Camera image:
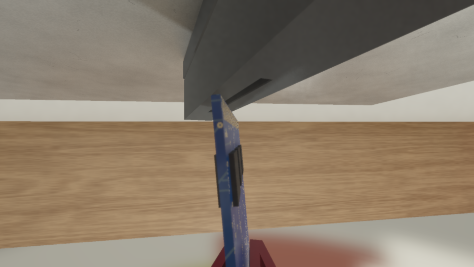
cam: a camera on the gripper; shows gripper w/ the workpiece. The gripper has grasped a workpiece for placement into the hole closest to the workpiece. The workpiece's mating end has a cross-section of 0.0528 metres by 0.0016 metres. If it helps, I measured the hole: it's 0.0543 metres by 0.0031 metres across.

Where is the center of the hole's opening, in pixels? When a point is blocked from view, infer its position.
[229, 101]

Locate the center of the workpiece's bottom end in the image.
[230, 113]

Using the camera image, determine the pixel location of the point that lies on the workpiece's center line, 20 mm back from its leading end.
[236, 180]

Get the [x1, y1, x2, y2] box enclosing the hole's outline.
[207, 78, 271, 112]

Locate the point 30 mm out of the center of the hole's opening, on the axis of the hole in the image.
[230, 180]

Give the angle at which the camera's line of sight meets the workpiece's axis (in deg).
83

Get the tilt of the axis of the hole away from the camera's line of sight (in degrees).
77

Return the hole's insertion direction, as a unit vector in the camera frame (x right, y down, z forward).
[-0.01, -1.00, 0.06]

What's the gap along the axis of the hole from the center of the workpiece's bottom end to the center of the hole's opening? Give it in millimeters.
7.4 mm

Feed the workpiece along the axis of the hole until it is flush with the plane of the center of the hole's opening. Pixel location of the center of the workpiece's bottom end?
[230, 89]

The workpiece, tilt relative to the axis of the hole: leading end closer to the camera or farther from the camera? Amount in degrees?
2° closer

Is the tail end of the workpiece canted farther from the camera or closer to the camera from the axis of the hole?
Farther

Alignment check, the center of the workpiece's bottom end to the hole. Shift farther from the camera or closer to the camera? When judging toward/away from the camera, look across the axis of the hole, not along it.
Farther

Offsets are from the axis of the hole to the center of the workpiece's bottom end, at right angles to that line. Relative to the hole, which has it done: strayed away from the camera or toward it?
toward

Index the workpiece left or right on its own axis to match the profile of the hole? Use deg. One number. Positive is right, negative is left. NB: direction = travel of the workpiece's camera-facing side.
26

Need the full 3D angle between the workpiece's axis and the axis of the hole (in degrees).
5
